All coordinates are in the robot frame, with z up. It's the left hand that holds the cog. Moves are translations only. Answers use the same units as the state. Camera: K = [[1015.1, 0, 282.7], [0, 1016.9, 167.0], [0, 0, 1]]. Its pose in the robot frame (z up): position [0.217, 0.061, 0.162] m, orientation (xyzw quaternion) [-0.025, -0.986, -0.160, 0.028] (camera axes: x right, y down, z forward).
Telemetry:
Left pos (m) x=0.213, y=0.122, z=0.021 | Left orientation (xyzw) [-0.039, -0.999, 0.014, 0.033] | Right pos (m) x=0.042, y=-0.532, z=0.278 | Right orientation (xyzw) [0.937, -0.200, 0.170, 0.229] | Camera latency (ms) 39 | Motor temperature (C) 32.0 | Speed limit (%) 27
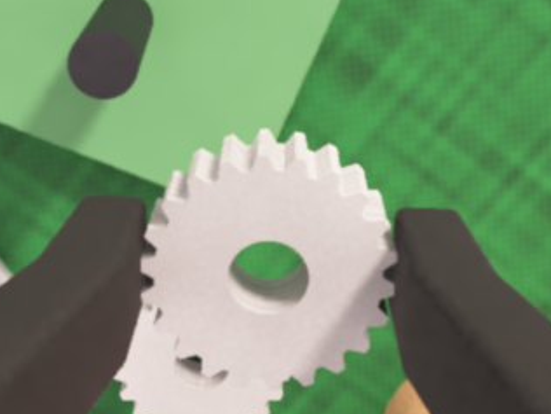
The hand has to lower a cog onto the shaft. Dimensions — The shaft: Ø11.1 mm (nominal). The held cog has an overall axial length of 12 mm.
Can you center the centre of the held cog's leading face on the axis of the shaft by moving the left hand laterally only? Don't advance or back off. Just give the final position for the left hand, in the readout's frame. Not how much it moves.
x=0.237, y=0.094, z=0.021
